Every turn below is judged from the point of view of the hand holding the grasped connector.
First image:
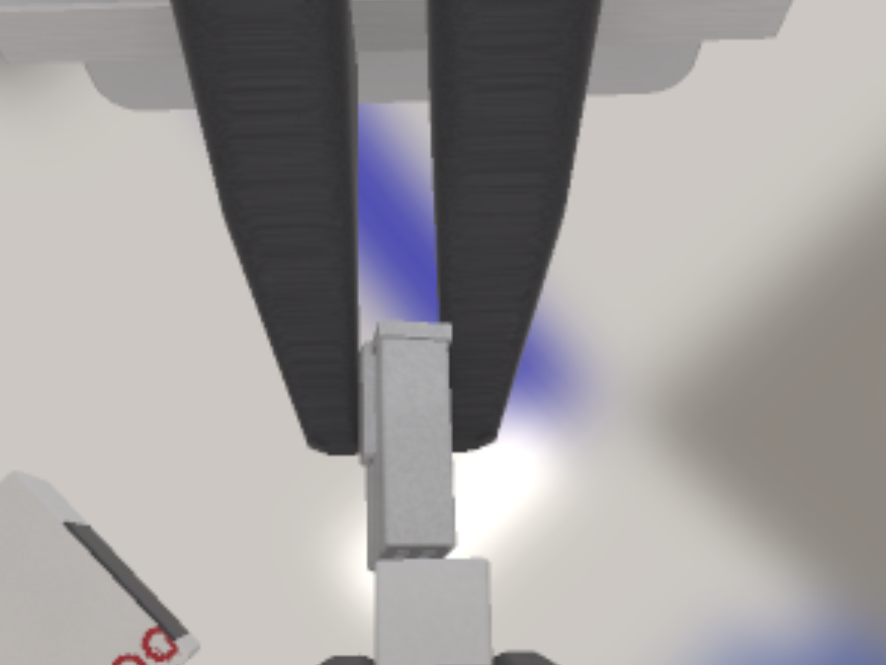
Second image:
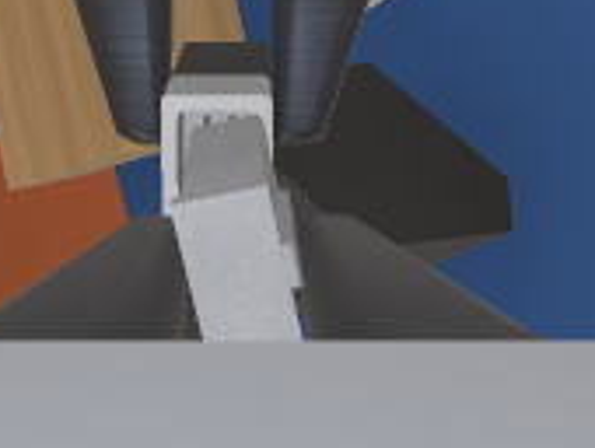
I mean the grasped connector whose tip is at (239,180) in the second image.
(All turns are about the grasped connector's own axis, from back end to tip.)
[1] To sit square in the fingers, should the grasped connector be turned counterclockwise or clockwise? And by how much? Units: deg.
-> clockwise, 12°

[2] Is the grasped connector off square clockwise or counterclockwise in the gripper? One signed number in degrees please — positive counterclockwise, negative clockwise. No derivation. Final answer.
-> 12
